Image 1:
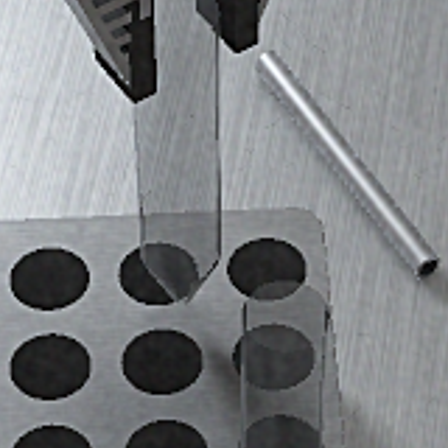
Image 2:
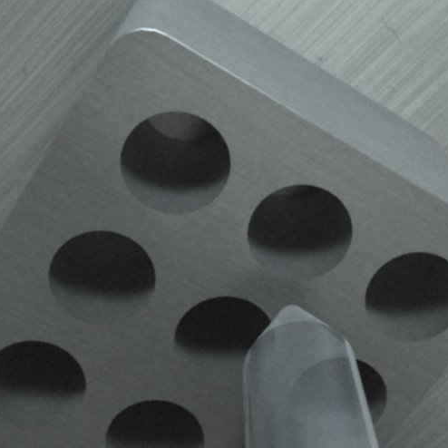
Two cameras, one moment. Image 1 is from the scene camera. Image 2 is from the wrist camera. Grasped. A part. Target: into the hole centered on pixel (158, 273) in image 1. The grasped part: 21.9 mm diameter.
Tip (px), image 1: (182, 296)
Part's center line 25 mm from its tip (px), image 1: (180, 238)
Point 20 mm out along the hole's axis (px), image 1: (156, 228)
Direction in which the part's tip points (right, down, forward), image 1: [0.01, 0.52, 0.86]
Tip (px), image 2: (291, 316)
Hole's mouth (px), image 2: (300, 233)
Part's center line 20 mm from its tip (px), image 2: (299, 371)
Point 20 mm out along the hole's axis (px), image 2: (309, 278)
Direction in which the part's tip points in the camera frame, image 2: [-0.07, -0.31, 0.95]
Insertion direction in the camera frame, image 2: [-0.07, -0.31, 0.95]
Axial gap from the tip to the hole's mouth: 8 mm
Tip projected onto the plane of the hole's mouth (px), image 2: (288, 298)
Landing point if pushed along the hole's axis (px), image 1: (183, 313)
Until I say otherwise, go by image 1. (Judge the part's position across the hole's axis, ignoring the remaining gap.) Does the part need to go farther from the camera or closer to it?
Farther from the camera, by 15 mm.
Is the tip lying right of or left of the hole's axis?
Right
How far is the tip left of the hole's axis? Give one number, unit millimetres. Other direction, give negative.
-7
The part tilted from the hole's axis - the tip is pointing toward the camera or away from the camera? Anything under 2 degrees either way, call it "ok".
ok
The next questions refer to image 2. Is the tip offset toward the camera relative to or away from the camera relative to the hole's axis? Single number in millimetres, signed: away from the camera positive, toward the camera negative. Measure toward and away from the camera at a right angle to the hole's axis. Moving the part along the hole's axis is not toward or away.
+15
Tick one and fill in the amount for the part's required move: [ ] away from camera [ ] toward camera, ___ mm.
Toward camera, 15 mm
